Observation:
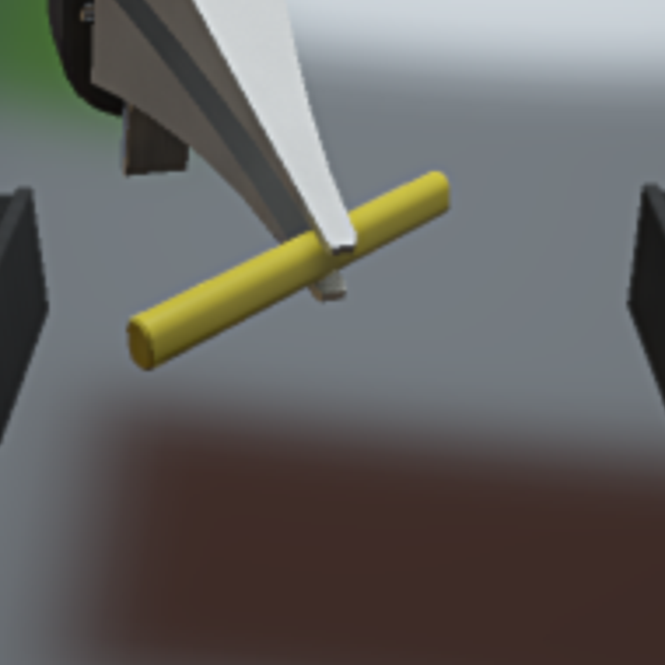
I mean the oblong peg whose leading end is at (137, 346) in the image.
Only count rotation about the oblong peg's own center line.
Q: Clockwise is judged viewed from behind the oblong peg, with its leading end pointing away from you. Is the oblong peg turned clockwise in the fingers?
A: yes

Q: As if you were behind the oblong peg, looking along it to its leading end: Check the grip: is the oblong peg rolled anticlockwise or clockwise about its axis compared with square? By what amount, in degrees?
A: clockwise, 18°
